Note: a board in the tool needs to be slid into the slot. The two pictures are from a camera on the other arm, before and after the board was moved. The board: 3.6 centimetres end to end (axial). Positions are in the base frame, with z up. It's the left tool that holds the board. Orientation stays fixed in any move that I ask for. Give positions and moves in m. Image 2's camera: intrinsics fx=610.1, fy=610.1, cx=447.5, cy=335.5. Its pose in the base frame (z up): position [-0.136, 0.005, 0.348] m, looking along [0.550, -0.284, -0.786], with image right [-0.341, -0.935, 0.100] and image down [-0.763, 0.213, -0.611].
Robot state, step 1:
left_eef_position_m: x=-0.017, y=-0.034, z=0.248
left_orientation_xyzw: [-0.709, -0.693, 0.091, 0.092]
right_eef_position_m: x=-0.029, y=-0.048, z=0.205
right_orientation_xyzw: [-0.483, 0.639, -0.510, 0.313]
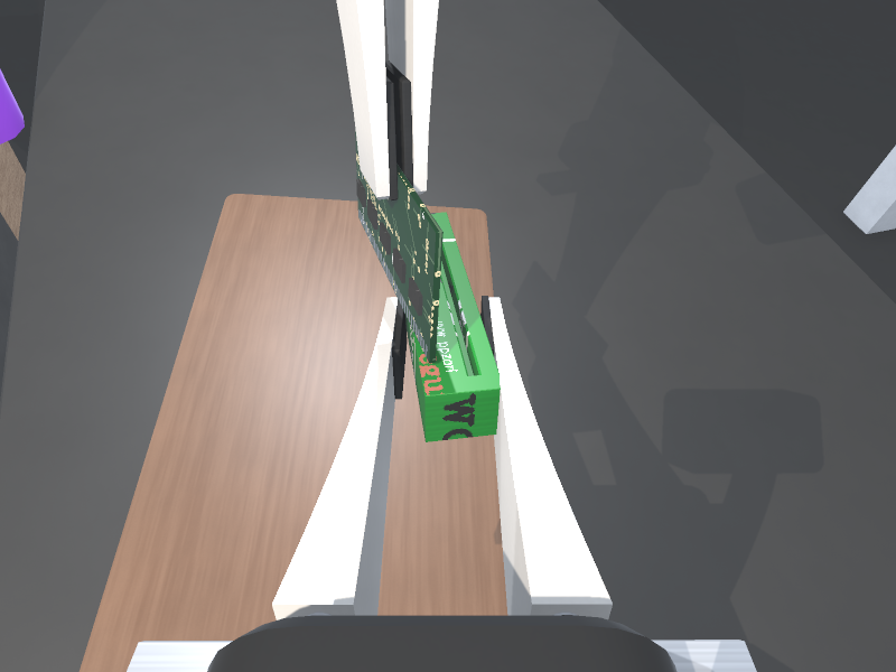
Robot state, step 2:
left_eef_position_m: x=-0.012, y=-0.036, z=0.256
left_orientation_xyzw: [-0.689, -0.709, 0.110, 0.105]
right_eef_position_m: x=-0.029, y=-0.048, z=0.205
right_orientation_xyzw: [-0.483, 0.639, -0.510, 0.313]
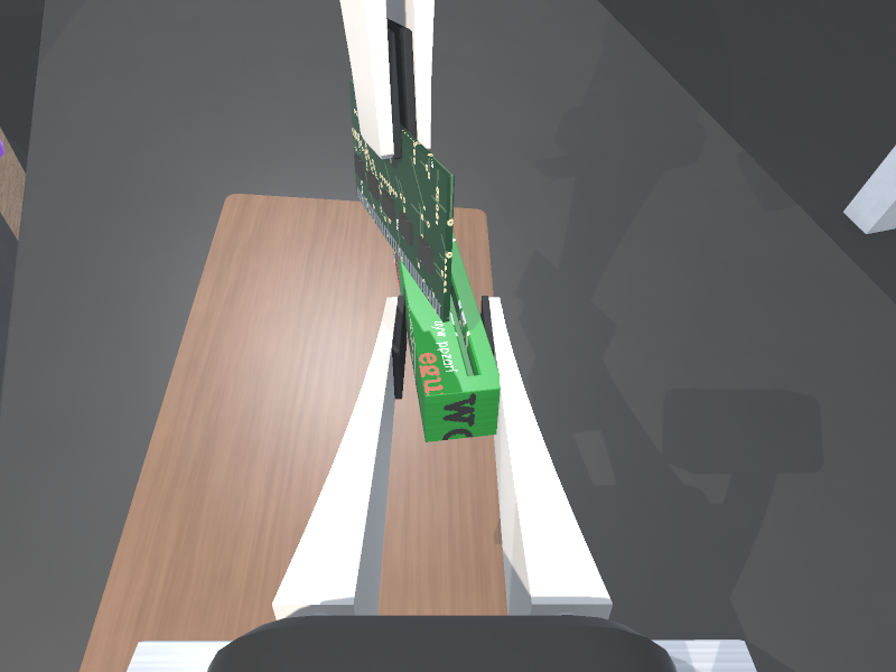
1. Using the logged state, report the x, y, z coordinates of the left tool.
x=-0.012, y=-0.036, z=0.256
